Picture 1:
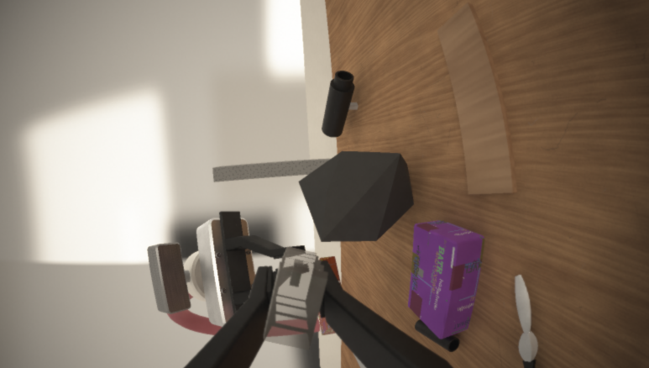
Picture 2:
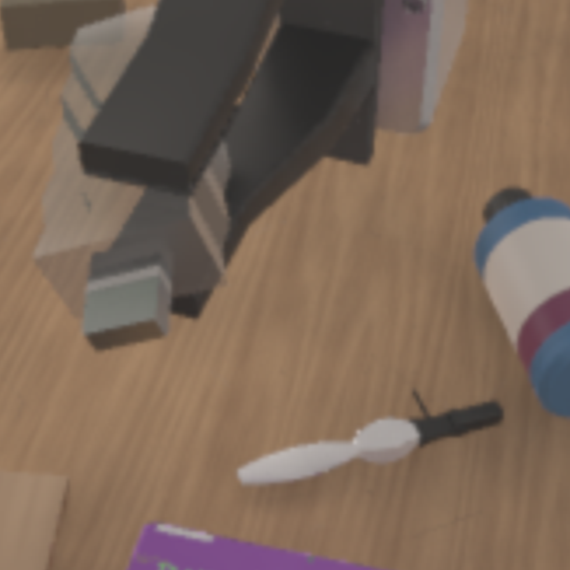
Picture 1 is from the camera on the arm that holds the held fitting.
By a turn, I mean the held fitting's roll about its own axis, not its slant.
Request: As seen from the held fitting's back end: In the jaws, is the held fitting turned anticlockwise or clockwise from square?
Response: Clockwise

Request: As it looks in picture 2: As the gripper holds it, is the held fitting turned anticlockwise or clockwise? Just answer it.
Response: Anticlockwise

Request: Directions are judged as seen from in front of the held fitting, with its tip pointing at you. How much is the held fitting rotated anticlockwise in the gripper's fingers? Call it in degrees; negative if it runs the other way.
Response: 18.1

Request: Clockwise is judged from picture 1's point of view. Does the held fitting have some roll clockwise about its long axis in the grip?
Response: Yes
